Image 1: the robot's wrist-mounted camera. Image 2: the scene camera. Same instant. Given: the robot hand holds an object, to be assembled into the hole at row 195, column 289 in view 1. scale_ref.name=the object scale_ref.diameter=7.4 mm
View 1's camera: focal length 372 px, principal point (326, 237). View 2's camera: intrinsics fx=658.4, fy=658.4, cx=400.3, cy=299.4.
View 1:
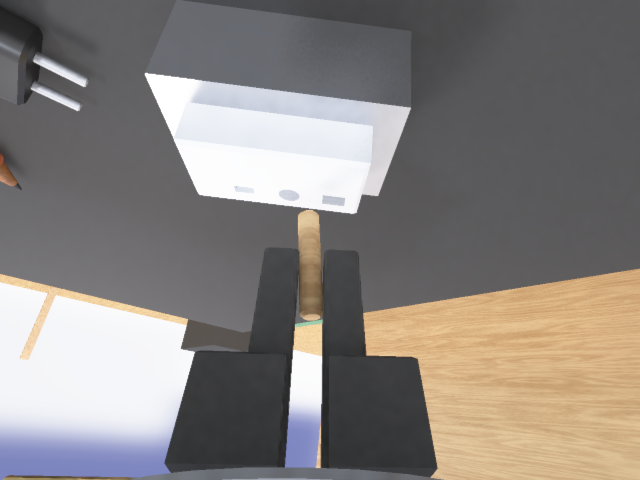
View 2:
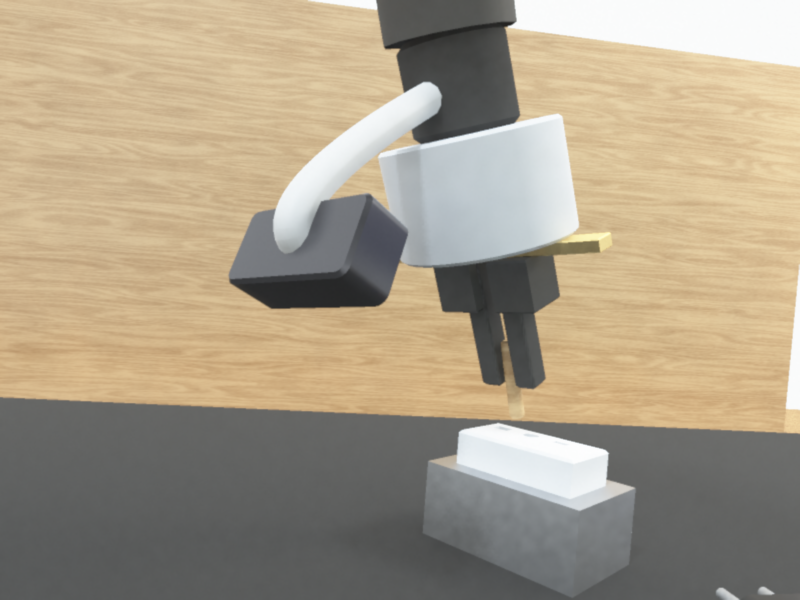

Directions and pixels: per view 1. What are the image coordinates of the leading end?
(308, 214)

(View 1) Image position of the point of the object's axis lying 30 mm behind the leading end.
(310, 290)

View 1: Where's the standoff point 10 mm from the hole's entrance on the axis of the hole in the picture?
(285, 219)

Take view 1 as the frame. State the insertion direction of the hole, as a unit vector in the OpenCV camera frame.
[0.10, -0.90, 0.43]

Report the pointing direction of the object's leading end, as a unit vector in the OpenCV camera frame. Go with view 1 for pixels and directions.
[-0.05, -0.84, 0.54]

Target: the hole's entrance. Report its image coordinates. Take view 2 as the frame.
(531, 435)

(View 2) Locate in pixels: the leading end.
(517, 417)

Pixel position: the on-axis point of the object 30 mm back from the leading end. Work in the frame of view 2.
(510, 357)

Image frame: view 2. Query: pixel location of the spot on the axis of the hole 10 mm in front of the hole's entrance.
(532, 415)

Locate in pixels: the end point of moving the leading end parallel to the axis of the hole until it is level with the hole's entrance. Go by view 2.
(516, 432)

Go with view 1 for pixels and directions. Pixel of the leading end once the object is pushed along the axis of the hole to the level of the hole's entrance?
(310, 196)

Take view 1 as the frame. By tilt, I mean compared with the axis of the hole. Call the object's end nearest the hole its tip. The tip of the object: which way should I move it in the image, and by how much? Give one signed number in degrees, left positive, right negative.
-8°

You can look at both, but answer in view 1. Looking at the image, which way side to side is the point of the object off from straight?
Left

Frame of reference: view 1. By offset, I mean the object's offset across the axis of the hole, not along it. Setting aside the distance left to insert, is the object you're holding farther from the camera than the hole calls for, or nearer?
Nearer

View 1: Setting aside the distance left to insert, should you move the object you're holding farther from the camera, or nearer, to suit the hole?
Farther

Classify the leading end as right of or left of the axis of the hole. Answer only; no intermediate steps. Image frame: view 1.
Right

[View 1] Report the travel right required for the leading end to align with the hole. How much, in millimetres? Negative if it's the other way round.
-7.9

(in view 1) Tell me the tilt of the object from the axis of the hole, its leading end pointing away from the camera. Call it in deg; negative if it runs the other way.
9

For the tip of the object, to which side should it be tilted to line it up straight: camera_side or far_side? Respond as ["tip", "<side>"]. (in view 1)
["tip", "camera_side"]

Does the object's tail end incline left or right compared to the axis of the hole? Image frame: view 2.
Left

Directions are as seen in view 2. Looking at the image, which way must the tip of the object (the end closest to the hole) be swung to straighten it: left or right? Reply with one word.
left

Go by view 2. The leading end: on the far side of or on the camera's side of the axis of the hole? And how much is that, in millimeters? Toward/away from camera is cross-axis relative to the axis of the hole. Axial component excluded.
Far side, 3.6 mm

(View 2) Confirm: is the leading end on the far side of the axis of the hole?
Yes
